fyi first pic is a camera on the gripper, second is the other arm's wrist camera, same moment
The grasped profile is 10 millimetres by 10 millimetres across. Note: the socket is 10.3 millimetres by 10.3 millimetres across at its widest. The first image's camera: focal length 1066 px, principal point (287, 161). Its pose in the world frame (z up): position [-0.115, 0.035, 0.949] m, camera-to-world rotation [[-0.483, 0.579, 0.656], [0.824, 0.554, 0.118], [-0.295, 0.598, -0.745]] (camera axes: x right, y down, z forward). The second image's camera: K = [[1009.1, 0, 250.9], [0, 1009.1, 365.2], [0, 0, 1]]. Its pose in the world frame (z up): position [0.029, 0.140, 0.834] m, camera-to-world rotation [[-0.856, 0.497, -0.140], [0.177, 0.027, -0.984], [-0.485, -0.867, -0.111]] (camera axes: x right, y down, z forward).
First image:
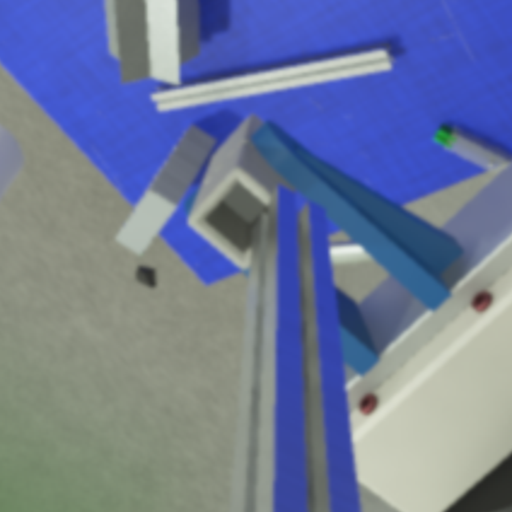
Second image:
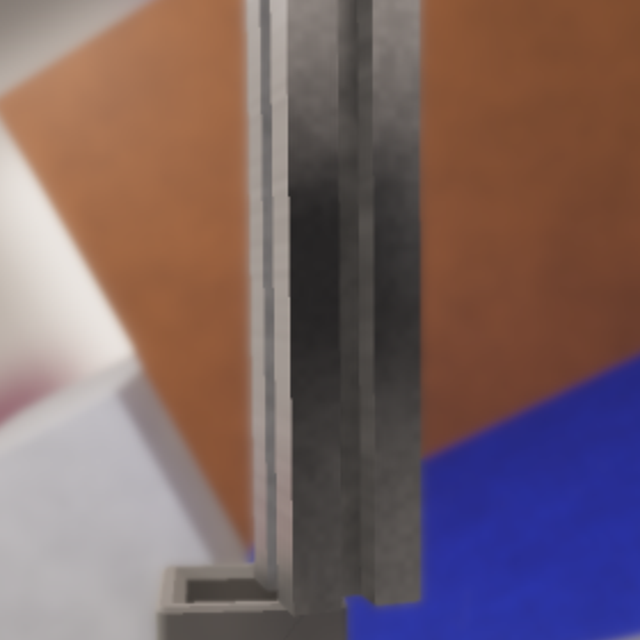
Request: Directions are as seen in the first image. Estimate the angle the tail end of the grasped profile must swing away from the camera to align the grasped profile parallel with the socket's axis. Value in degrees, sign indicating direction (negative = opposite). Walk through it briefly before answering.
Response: If it were straight, the grasped profile would be seen about 17° from end-on
It's seen about 19° from end-on
Its tail end leans 19 - 17 = 2° away from the camera, so its leading end points toward the camera
Answer: -2
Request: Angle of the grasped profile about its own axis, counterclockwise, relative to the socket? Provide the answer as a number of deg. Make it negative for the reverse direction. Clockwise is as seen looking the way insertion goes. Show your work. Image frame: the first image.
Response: Across its leading end, its midline runs from (265, 206) to (312, 230)
Matched to the socket, that would run from (268, 201) to (308, 235)
So it's rolled about 13° counterclockwise
Answer: 13
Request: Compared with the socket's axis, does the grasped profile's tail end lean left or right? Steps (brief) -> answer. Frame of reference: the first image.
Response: Leading end at (289, 218)
50 mm back along its center line: (290, 333)
If it were straight, that would be at (280, 323)
The difference has a component of 11.9 px right
At about 7.05 px/mm, that's 11.9 / 7.05 = 1.7 mm
Its tail end leans asin(1.7 / 50) = 2° that way, so its leading end points left
Answer: Right
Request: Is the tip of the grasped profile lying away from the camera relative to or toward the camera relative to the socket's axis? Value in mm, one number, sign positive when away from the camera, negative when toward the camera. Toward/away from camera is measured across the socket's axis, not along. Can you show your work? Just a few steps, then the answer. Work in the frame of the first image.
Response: The first image: leading end at (289, 218), socket at (241, 219)
The second image: leading end at (334, 589), socket at (247, 581)
Let g be the gap along the axis, d the offset away from the first image's camera, and s the offset to the right in the first image
s ≈ 8.9 mm
In the first image it looks -2.2 mm out along the axis: 0.31 g + 0.95 d - 0.07 s = -2.2
In the second image it looks -0.7 mm out along the axis: 0.97 g - 0.14 d - 0.19 s = -0.7
Solving: g = 0.7 mm, d = -1.9 mm
Answer: -1.9
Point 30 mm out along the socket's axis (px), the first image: (228, 275)
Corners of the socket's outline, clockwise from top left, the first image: (238, 182), (279, 217), (243, 256), (202, 221)
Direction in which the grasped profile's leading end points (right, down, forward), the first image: [0.00, -0.28, 0.96]
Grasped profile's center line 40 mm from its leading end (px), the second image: (329, 61)
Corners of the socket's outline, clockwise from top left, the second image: (186, 569), (302, 566), (316, 596), (184, 599)
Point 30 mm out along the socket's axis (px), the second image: (242, 220)
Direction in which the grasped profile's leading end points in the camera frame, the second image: [0.01, 1.00, 0.07]
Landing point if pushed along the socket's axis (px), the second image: (334, 599)
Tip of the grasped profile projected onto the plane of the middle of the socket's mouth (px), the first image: (289, 217)
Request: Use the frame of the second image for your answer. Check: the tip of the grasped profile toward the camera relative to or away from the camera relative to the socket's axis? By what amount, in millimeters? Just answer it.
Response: Toward, 5.8 mm
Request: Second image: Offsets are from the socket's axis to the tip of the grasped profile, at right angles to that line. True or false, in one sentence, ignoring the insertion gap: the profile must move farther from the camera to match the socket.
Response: True, it must move farther from the camera.
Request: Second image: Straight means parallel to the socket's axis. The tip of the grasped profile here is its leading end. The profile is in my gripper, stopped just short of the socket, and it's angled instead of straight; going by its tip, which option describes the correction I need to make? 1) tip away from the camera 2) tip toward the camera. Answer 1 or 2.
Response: 2
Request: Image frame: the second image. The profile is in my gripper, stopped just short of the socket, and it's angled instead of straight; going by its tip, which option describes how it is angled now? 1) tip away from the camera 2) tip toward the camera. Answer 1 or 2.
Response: 1
